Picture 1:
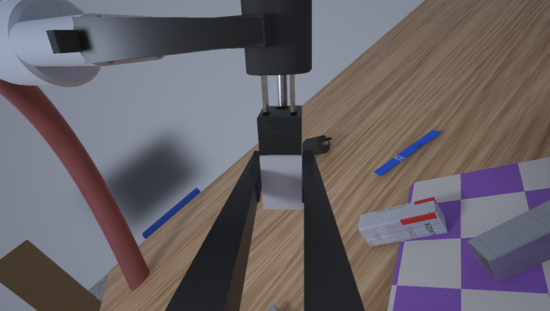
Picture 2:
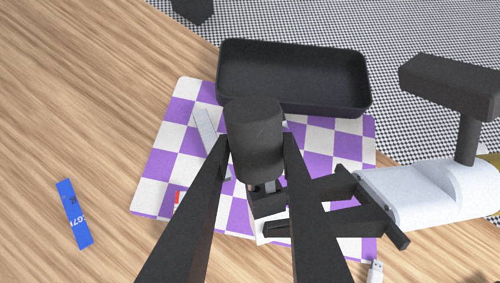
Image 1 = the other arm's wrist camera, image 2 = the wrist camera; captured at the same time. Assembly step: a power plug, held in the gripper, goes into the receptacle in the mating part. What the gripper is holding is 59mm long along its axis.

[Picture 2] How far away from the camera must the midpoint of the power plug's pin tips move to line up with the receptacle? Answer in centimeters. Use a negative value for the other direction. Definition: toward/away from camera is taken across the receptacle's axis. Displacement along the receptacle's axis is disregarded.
+0.07
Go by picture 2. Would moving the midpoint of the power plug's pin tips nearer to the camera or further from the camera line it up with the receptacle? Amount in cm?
0.07 cm further
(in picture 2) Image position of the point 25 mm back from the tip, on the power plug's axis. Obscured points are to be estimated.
[257, 157]
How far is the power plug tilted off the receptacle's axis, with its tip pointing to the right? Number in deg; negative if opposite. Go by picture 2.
+1
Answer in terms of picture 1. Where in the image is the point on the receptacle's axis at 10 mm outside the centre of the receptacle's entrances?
[279, 89]
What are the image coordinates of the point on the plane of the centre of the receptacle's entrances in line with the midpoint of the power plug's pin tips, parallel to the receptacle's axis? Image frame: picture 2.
[260, 187]
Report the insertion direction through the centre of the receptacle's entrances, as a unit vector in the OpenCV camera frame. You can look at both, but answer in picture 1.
[0.05, 0.92, 0.39]
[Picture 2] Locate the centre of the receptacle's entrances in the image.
[264, 186]
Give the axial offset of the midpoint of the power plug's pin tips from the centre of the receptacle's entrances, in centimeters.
0.03
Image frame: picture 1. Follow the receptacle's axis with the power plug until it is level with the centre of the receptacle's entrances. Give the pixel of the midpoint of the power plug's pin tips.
[281, 109]
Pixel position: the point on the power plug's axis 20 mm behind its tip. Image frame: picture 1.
[279, 65]
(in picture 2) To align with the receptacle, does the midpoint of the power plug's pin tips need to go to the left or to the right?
right
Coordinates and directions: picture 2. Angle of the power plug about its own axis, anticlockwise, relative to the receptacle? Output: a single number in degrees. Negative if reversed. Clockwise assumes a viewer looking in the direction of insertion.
-5
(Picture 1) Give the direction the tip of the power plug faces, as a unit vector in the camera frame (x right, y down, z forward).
[0.04, 0.93, 0.37]
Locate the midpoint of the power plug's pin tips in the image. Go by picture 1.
[281, 108]
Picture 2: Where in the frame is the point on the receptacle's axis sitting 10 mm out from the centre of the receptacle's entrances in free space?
[263, 175]
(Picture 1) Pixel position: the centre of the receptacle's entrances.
[280, 110]
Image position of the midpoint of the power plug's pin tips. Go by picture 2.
[260, 186]
